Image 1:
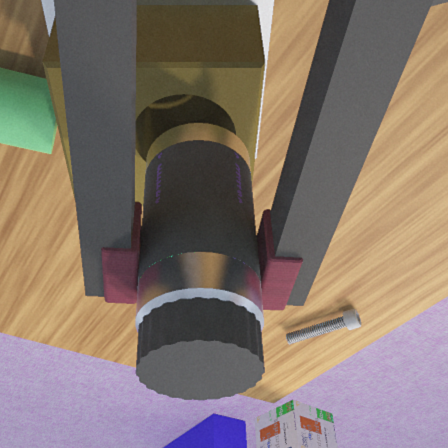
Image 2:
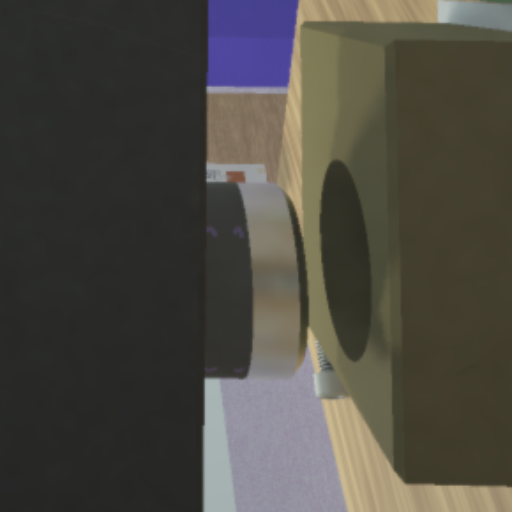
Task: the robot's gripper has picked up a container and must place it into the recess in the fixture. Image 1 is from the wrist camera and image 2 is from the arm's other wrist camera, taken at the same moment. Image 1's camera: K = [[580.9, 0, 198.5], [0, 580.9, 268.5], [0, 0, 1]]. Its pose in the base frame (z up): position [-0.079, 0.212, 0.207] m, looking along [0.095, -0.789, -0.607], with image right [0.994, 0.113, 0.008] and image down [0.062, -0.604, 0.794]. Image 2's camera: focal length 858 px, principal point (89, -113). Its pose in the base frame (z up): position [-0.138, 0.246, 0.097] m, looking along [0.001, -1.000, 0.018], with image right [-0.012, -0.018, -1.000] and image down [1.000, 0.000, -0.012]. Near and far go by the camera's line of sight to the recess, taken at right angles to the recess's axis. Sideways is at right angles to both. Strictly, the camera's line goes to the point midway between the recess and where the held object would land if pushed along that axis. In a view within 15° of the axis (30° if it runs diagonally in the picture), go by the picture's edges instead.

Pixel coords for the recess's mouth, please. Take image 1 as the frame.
(184, 137)

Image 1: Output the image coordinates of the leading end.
(197, 160)

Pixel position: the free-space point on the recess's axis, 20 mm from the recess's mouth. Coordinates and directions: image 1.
(184, 178)

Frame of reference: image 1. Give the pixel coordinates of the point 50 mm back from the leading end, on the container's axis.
(199, 281)

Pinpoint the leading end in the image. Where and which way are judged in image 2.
(290, 277)

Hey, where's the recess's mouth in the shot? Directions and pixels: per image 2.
(343, 256)

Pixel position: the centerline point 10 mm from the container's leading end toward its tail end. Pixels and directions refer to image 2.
(237, 276)

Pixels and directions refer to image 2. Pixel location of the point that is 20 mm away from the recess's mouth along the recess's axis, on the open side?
(237, 254)

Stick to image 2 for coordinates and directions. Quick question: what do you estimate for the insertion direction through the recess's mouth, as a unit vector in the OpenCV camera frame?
[1.00, 0.01, -0.02]

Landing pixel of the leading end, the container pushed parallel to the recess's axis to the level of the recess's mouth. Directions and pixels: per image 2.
(341, 278)

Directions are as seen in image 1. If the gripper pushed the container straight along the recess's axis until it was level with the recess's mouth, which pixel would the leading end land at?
(197, 141)

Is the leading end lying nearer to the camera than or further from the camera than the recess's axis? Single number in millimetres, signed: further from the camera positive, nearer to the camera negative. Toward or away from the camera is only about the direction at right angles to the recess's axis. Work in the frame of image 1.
1.4

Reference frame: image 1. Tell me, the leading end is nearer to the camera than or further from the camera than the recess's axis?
further

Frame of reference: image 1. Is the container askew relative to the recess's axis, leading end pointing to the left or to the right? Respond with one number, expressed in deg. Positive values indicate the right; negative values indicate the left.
0

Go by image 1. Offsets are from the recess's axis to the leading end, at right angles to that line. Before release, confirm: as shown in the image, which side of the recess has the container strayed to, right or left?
Right

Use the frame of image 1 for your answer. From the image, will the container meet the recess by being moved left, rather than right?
Yes
